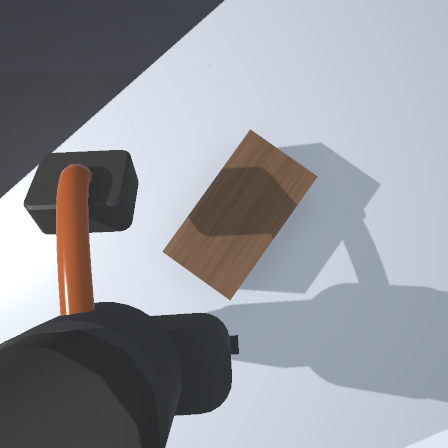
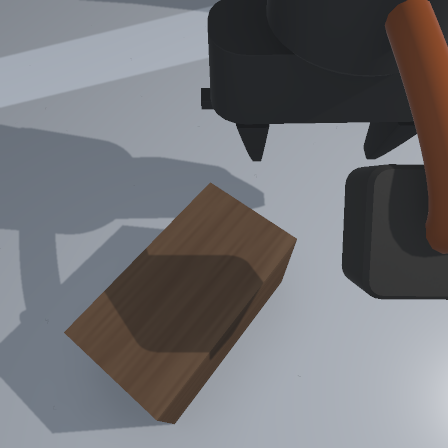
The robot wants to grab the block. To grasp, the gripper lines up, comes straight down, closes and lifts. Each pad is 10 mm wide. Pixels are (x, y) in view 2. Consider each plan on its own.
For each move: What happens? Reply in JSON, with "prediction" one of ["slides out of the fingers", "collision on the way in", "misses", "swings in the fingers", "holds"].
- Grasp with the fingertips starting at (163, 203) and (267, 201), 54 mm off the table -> {"prediction": "slides out of the fingers"}
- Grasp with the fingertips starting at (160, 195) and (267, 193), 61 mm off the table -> {"prediction": "slides out of the fingers"}
